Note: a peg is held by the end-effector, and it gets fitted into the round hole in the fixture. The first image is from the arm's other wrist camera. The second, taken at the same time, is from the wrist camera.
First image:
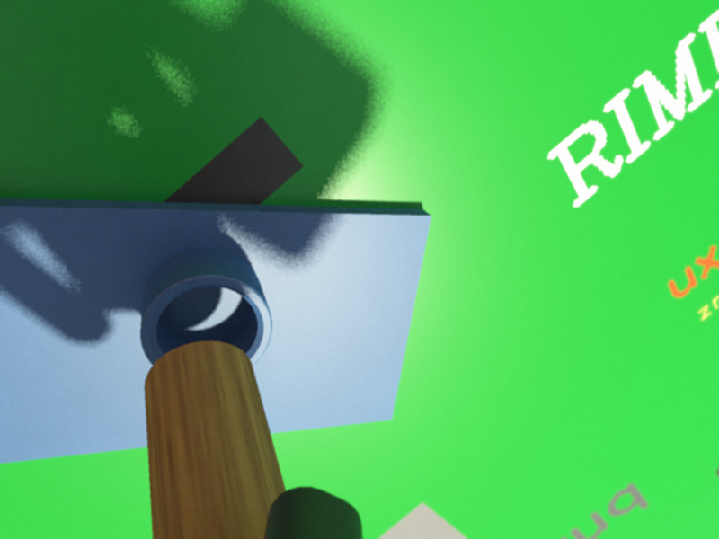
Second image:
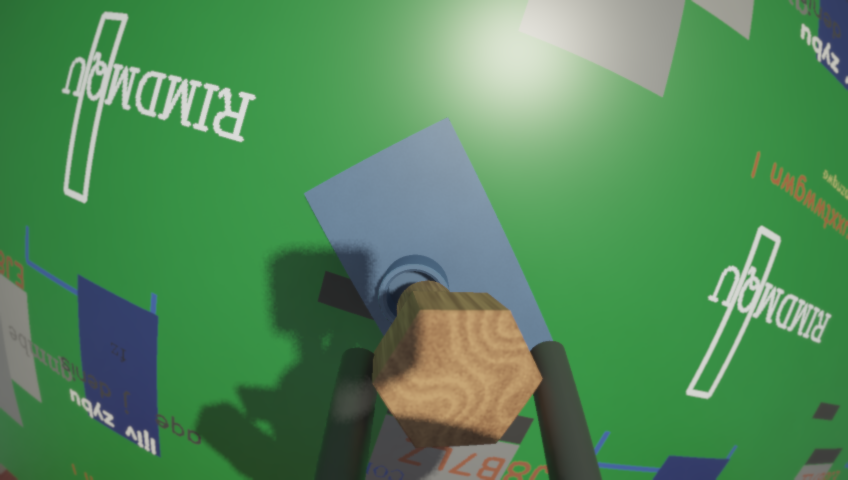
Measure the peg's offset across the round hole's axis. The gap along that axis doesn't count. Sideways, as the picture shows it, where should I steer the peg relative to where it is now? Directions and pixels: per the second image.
Further left
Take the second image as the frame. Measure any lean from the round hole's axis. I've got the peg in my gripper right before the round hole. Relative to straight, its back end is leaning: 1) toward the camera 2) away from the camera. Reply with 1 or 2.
1
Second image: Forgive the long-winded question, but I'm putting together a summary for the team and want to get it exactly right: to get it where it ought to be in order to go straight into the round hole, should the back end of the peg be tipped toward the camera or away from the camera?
Away
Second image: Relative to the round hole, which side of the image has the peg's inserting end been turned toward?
Left
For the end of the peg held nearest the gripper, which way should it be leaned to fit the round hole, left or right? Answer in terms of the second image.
left
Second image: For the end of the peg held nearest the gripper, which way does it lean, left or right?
right
